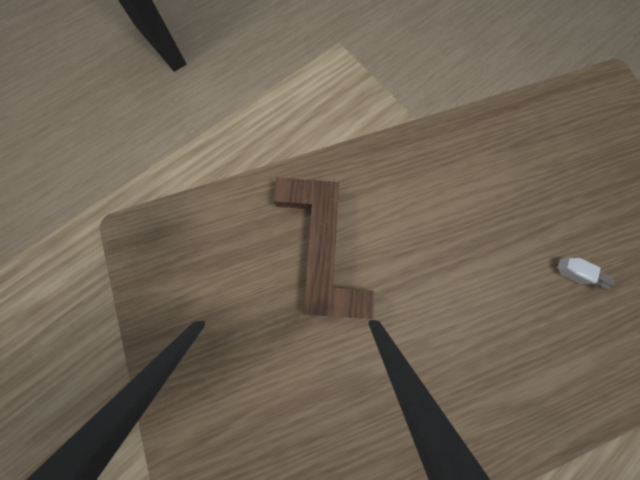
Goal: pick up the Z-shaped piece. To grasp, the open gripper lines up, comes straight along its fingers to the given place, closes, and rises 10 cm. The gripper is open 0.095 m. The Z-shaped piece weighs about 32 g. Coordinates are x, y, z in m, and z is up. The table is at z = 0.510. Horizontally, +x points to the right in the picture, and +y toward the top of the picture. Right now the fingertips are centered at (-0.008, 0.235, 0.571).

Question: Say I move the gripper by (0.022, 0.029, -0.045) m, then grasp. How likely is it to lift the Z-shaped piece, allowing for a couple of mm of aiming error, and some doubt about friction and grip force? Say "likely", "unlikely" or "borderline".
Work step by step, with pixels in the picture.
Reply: Open fingertips: (261, 276) and (382, 277)
Their height above the table: 0.016 m
Way in: clear.
Between the pads: nothing. They close 0.001 m short of it.
Answer: unlikely

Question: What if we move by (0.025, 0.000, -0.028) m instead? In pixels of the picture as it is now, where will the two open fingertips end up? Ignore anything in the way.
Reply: (259, 318) and (395, 317)

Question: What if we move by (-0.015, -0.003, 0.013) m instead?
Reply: (164, 333) and (345, 332)
